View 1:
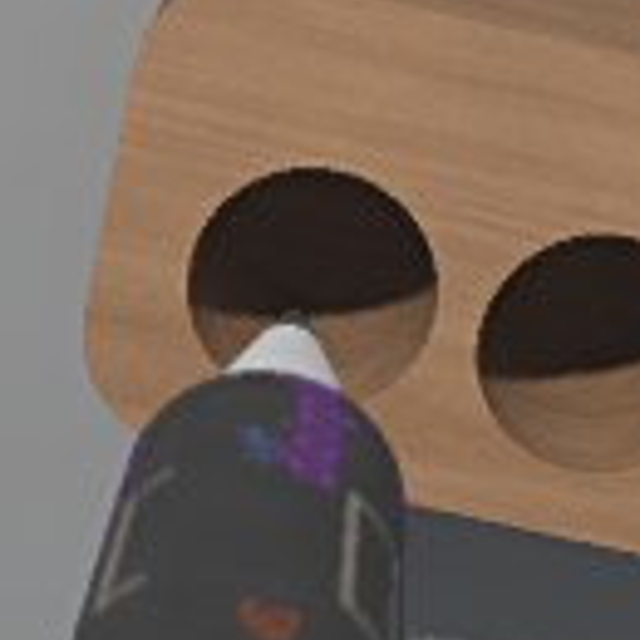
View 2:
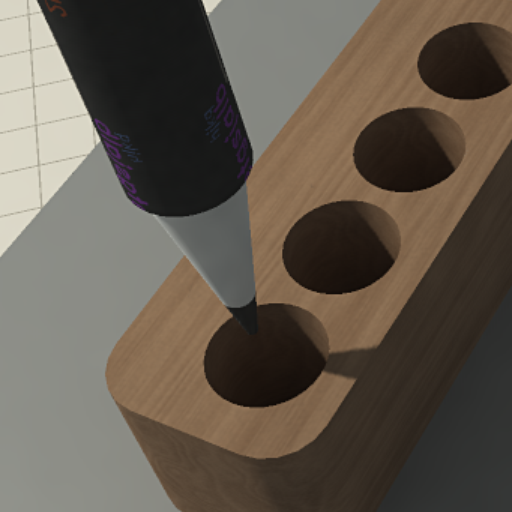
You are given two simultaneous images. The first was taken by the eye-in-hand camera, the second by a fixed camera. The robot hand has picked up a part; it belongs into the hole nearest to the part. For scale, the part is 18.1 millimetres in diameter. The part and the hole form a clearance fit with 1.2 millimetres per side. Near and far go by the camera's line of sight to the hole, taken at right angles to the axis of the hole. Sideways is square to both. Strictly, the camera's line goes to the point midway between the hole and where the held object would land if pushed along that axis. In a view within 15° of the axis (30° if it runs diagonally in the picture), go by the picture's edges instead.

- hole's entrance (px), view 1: (312, 290)
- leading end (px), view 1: (294, 320)
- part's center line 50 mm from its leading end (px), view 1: (254, 557)
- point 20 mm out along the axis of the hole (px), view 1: (302, 364)
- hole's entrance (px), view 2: (266, 354)
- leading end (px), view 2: (252, 330)
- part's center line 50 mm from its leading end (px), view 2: (170, 122)
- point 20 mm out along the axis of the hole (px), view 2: (238, 283)
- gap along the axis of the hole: 8.6 mm
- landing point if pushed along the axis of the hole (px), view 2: (264, 359)
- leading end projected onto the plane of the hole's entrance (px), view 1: (298, 290)
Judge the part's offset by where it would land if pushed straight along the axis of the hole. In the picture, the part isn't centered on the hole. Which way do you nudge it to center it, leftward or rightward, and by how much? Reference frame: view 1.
Rightward, 1.1 mm
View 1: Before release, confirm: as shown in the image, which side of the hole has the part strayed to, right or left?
Left
